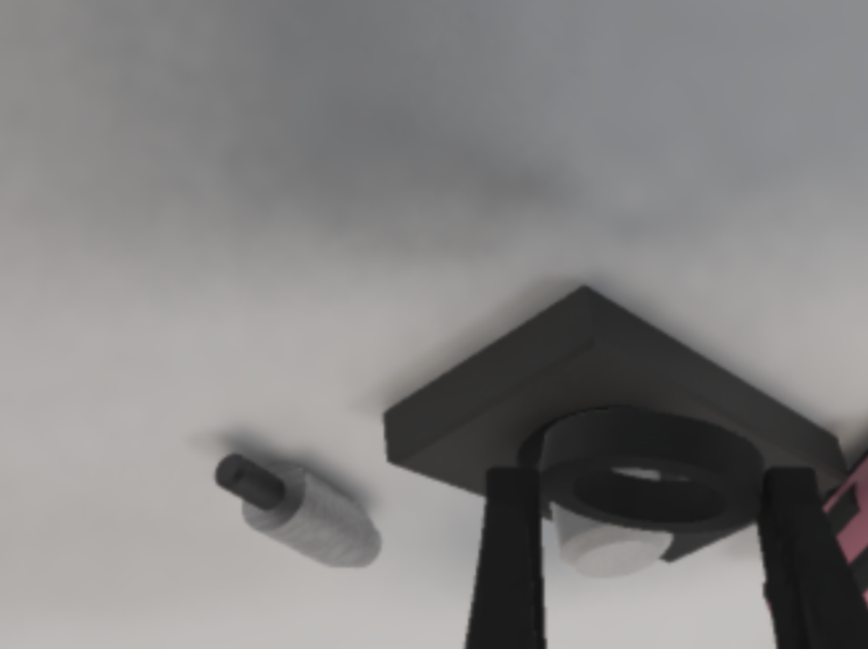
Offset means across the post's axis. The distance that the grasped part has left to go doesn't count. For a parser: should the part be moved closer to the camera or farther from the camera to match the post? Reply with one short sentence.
It should be moved farther from the camera.

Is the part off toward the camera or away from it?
toward

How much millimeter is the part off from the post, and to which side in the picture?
7 mm to the right

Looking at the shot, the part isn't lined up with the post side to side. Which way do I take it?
Left

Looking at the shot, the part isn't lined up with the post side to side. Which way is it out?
Right

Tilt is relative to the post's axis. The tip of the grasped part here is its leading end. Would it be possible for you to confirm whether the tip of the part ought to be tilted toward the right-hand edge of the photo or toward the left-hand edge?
It ought to be tilted toward the left-hand edge.

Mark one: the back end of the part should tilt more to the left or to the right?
right

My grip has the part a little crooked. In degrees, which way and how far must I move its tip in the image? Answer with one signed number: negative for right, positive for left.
17°

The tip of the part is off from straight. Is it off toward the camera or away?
toward

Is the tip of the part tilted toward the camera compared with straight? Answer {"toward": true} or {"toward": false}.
{"toward": true}

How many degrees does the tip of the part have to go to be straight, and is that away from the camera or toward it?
6°, away from the camera
